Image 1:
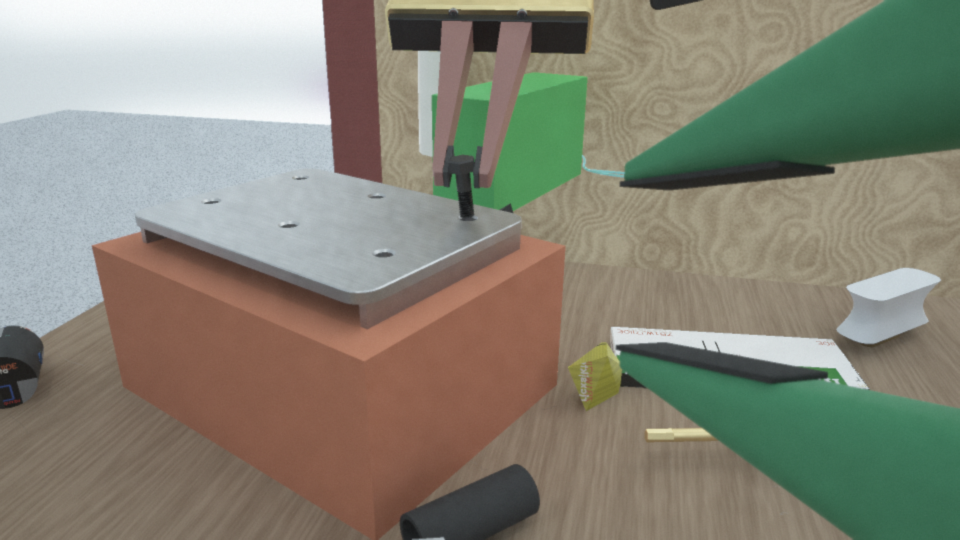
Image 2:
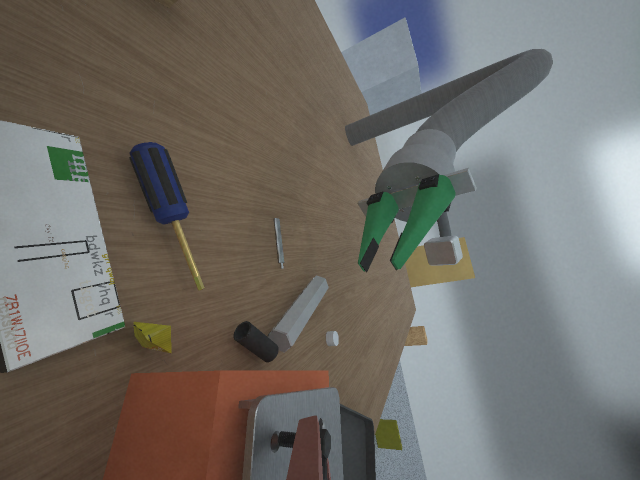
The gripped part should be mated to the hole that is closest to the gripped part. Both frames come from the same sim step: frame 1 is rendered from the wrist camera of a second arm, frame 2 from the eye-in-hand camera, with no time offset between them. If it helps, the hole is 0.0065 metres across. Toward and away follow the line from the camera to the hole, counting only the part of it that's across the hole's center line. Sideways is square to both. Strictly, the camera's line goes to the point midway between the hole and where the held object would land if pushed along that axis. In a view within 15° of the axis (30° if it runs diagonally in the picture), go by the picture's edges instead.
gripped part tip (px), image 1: x=467, y=215
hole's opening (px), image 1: x=467, y=217
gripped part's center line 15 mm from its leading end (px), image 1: x=463, y=180
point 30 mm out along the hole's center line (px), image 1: x=467, y=143
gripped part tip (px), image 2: x=280, y=438
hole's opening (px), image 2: x=275, y=441
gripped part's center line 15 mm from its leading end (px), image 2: x=309, y=442
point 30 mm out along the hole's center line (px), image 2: x=333, y=447
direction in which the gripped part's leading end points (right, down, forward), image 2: [-0.94, 0.14, 0.32]
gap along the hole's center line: 0.1 cm
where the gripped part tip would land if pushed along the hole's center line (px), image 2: x=277, y=438
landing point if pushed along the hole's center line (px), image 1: x=467, y=219

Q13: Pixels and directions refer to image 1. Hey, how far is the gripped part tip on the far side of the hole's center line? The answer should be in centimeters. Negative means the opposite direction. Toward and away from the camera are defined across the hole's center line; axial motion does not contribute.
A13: -0.2

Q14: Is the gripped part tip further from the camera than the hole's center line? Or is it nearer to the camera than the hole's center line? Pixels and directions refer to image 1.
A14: nearer

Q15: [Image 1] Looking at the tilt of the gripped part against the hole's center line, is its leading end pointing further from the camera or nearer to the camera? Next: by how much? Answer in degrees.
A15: 4.1° further

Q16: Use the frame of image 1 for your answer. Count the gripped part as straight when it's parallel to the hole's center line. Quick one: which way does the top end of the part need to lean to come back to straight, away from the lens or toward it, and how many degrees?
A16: Away from the lens, 4.1°

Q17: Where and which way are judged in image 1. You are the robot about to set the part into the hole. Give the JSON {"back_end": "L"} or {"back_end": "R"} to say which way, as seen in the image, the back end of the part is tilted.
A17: {"back_end": "L"}

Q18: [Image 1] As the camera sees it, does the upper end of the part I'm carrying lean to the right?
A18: No
